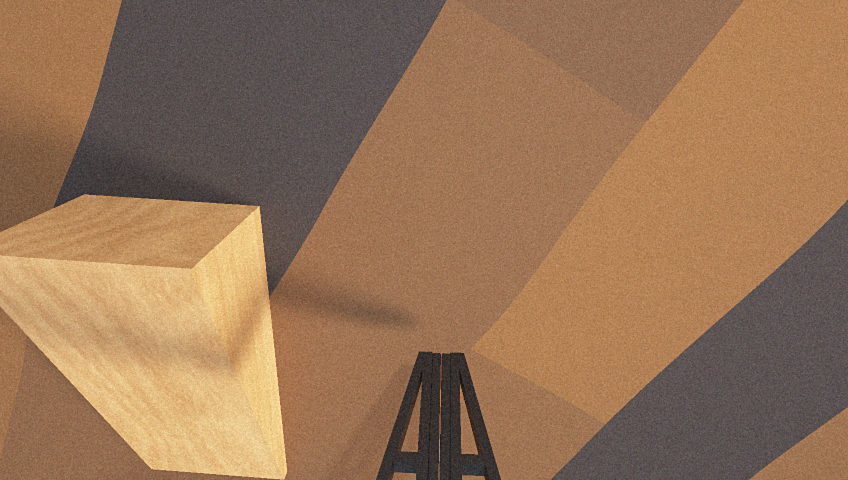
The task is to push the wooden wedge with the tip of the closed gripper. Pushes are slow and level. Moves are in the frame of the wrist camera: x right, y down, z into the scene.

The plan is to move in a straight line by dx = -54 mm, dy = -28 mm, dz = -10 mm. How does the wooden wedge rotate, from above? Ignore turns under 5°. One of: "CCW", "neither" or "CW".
CCW

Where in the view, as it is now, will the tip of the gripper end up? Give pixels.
(211, 248)
